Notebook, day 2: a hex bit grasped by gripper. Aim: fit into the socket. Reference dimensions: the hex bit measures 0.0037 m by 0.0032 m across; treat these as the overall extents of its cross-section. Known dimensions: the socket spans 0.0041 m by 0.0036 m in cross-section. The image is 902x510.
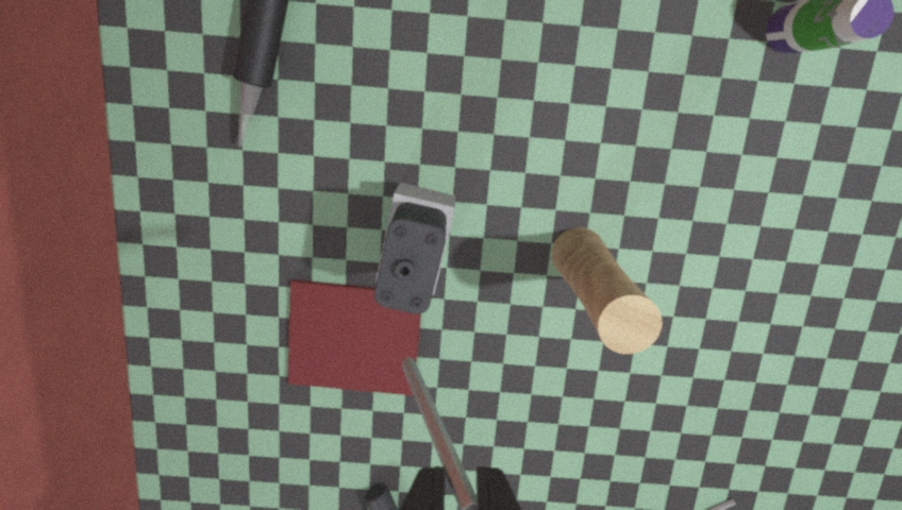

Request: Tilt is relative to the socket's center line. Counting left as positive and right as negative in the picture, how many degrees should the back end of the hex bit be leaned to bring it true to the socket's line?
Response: 15°
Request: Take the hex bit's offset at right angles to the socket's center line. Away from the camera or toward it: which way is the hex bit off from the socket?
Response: toward
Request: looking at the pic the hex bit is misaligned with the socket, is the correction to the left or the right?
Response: to the left
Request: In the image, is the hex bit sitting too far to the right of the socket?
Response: Yes
